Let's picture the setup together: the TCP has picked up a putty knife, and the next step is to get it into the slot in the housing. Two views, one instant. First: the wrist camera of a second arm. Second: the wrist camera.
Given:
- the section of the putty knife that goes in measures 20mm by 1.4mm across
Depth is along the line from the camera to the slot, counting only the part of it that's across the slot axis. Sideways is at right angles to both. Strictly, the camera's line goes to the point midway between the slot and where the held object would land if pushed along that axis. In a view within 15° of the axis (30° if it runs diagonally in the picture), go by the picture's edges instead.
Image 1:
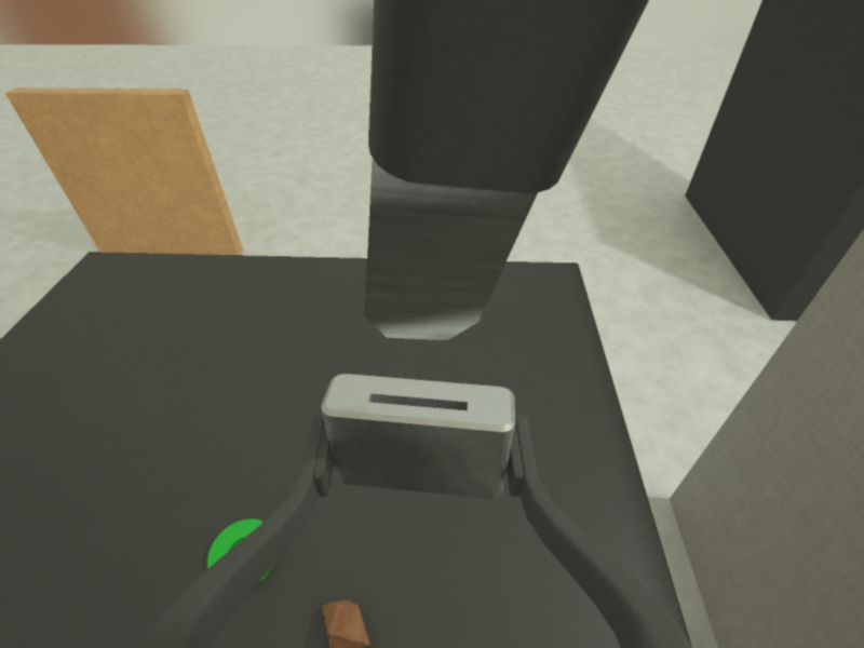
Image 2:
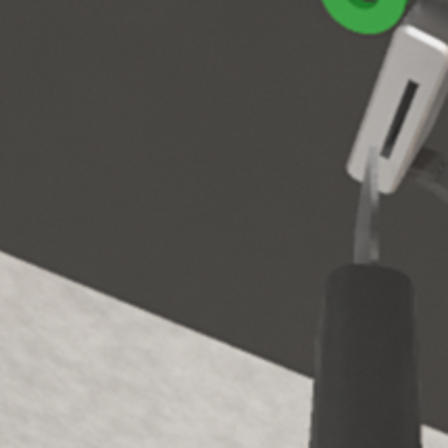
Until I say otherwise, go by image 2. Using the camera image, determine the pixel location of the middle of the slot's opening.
(398, 121)
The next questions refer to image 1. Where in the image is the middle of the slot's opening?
(418, 402)
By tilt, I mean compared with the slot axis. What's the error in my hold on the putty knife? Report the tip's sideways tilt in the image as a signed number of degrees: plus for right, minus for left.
-8°
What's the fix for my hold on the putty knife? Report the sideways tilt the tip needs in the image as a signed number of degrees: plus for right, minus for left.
8°
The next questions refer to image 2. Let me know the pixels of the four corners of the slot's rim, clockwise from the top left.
(408, 78), (419, 84), (388, 160), (378, 155)
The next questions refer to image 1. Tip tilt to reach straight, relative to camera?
20° toward the camera.
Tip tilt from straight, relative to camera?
20° away from the camera.
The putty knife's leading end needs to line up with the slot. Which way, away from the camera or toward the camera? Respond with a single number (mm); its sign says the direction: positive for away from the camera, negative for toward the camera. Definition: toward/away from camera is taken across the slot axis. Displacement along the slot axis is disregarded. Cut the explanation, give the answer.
0
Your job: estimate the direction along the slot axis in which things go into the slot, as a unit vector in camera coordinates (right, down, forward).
[0.00, 0.77, 0.64]
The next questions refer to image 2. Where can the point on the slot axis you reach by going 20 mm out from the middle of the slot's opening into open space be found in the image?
(364, 174)
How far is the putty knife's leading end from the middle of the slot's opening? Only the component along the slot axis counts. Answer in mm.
18 mm
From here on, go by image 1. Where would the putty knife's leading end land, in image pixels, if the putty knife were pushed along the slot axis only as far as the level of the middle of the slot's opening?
(418, 401)
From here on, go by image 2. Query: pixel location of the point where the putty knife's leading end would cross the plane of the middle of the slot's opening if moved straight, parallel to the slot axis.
(397, 121)
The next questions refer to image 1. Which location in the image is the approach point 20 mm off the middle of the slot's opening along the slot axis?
(416, 331)
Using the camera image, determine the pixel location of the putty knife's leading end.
(416, 337)
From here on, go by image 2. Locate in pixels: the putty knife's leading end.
(366, 169)
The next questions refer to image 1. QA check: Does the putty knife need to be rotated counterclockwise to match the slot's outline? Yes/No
No
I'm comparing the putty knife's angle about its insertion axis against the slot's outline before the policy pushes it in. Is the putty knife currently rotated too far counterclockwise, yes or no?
Yes.
